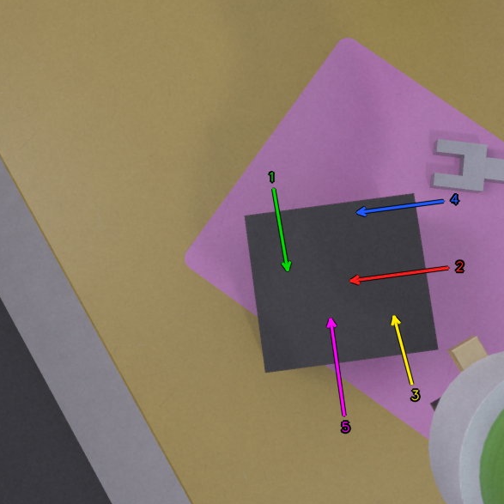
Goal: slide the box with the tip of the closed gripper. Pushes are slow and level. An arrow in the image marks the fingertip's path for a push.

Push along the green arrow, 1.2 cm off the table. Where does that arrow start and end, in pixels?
From (273, 189) to (287, 269)

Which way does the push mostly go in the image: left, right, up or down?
down

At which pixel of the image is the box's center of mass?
(332, 283)

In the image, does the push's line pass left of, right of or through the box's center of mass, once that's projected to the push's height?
Left of it

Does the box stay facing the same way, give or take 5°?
No.
